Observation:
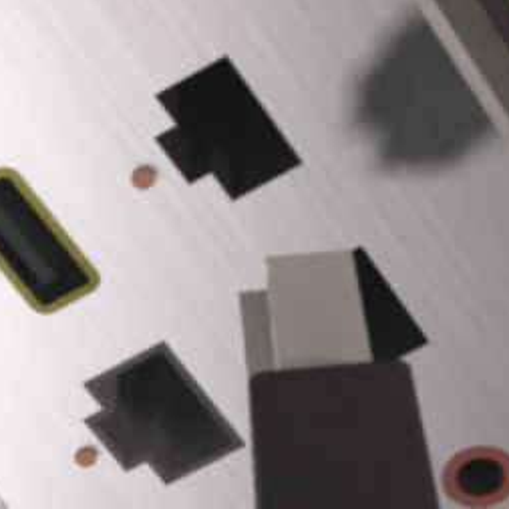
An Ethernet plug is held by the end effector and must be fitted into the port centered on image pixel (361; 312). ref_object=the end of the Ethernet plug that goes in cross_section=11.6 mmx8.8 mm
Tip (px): [310, 307]
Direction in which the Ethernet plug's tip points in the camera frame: [-0.11, -0.54, 0.83]
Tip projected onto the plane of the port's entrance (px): [305, 216]
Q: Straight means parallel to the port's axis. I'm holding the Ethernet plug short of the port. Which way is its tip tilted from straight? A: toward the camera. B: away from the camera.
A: A
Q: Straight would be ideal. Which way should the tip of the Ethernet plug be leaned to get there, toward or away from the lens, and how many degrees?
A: Away from the lens, 7°
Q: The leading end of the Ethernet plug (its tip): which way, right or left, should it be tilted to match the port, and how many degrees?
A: Right, 3°
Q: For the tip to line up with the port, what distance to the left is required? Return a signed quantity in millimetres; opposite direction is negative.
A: -4.2
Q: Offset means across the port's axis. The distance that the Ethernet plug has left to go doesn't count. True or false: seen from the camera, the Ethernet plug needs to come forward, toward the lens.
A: False
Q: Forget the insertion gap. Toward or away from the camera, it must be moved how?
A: Away from the camera
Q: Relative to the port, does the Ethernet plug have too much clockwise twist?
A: Yes.
